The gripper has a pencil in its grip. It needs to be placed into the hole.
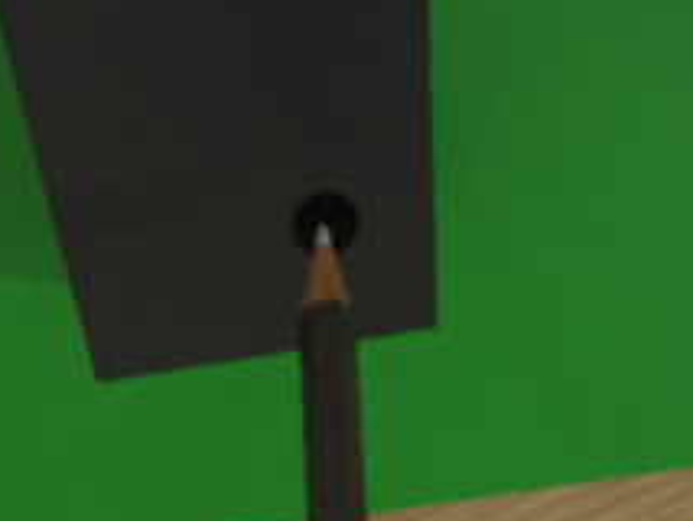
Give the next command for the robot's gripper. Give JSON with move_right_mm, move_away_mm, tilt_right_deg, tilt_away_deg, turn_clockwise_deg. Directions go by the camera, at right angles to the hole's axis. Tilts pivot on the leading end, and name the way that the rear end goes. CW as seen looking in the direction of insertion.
{"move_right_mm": 0.3, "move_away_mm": 4.3, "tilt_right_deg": 5, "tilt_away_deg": -21, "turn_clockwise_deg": 0}
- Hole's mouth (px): [324, 225]
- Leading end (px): [322, 228]
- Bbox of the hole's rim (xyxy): [291, 191, 358, 258]
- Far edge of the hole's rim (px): [329, 257]
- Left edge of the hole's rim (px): [291, 233]
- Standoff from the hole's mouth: 10 mm
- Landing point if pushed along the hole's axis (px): [317, 194]
